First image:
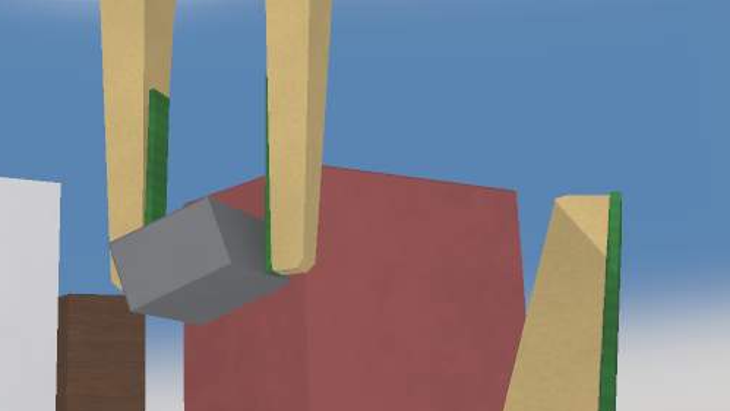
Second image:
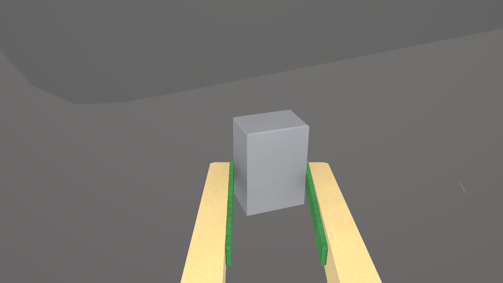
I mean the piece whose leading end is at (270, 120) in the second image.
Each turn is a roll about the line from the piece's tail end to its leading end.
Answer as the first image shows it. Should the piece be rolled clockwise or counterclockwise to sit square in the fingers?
Clockwise
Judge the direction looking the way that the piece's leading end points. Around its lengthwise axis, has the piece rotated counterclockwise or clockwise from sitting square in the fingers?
Clockwise
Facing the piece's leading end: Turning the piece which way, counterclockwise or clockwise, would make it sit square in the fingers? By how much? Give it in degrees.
19° clockwise
